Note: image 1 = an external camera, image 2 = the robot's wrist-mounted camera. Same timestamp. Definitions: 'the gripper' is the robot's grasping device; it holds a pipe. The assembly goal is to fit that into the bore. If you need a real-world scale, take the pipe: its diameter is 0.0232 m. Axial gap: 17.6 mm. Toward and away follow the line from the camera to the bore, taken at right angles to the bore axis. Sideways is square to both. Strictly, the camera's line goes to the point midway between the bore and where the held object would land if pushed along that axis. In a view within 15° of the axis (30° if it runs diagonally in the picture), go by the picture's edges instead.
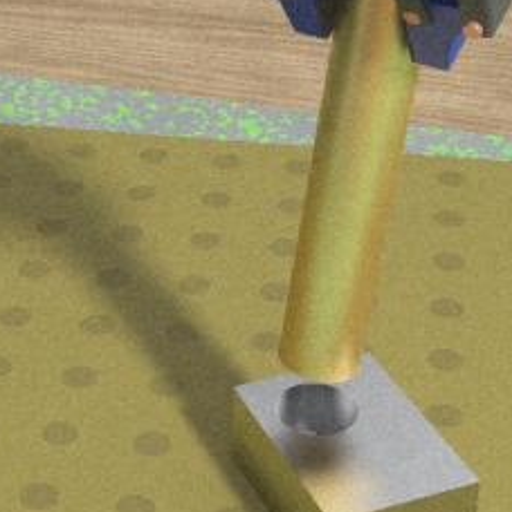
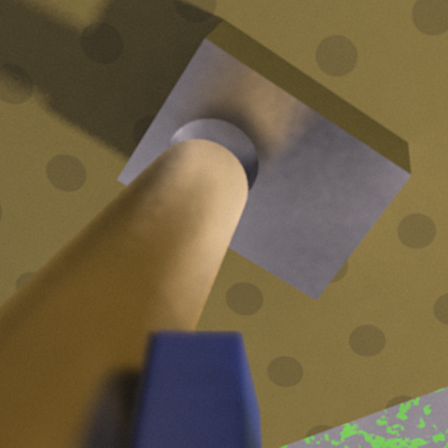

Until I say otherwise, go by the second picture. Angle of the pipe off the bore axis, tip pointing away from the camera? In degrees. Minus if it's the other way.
8
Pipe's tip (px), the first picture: (319, 359)
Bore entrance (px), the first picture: (316, 408)
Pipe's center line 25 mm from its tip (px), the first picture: (333, 283)
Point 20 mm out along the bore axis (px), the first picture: (319, 353)
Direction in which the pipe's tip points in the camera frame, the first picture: [-0.08, 0.90, 0.42]
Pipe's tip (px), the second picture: (198, 187)
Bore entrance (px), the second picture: (212, 163)
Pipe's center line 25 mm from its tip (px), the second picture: (179, 215)
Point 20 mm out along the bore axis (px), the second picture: (196, 191)
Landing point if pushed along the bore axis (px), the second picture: (212, 162)
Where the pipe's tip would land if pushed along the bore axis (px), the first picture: (316, 408)
